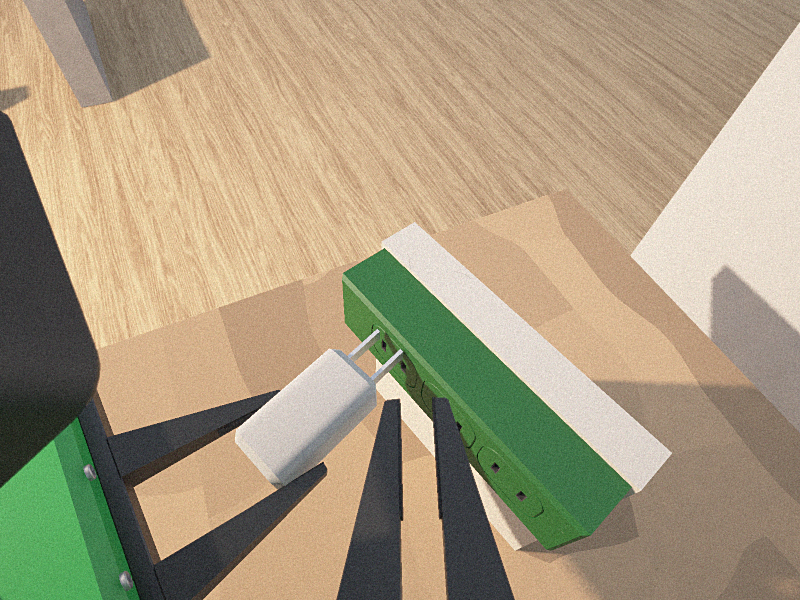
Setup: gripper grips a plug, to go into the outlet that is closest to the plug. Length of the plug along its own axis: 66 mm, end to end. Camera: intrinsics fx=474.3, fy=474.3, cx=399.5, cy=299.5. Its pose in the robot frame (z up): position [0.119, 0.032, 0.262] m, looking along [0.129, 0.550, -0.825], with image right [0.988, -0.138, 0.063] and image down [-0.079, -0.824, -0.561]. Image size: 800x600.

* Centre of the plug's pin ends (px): (390, 343)
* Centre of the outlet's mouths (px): (393, 356)
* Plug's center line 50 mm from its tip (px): (293, 433)
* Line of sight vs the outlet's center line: 71°
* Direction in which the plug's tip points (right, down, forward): [0.69, -0.61, 0.39]
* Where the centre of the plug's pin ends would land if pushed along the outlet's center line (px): (392, 341)
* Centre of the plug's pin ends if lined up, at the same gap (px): (391, 357)
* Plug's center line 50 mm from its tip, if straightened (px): (282, 419)

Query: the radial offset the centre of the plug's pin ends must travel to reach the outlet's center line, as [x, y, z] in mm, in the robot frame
[0.7, -1.1, -10.6]

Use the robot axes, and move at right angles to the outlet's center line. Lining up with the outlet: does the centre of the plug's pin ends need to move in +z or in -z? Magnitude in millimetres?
-z, 10.6 mm

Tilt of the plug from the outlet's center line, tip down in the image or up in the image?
Up

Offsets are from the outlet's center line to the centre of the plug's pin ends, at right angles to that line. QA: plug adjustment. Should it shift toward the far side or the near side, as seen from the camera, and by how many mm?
Far side, 9.4 mm

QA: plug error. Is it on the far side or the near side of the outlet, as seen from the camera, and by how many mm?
Near side, 9.4 mm

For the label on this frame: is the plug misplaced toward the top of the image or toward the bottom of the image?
Top

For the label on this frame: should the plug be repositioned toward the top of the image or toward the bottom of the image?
Bottom

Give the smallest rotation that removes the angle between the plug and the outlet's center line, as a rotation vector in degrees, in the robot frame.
[-2, 3, -6]

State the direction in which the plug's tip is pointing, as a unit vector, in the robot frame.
[0.78, 0.62, 0.07]
